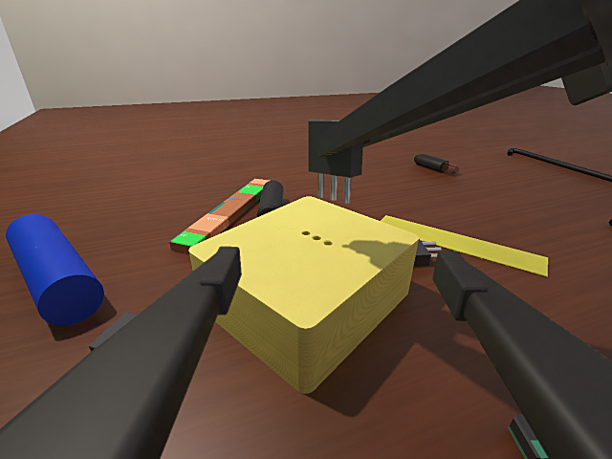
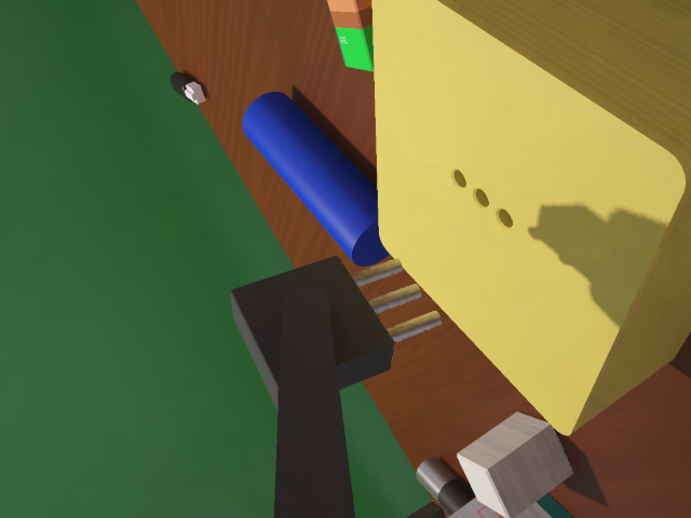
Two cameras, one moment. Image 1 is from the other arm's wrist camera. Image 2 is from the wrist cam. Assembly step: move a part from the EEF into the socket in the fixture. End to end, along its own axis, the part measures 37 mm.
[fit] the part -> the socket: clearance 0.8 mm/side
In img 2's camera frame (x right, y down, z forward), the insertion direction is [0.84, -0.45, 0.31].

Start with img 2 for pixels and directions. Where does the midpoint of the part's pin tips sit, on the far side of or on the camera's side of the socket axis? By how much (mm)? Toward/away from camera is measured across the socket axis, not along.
Camera's side, 4.6 mm
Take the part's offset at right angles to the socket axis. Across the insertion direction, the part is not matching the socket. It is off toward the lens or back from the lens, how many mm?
Toward the lens, 4.6 mm.
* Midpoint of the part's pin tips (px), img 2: [417, 290]
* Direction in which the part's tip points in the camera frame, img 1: [0.00, 0.94, 0.33]
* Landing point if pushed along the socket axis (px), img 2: [513, 234]
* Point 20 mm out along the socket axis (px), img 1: [317, 204]
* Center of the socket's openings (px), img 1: [316, 237]
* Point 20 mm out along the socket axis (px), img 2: [411, 236]
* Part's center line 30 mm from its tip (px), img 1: [335, 136]
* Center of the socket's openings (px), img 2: [480, 198]
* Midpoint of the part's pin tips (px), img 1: [333, 199]
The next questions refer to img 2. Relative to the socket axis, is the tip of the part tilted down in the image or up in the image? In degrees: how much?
Down, 9.4°
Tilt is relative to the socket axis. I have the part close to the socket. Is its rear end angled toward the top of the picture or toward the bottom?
Top
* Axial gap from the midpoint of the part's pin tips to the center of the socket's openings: 27.0 mm
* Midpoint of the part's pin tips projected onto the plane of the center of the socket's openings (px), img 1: [331, 246]
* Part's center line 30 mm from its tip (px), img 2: [286, 338]
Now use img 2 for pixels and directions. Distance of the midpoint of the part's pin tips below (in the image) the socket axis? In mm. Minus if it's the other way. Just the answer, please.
+10.8
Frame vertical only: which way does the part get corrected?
Toward the top
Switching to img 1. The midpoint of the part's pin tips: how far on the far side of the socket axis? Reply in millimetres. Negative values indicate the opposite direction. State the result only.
-8.7
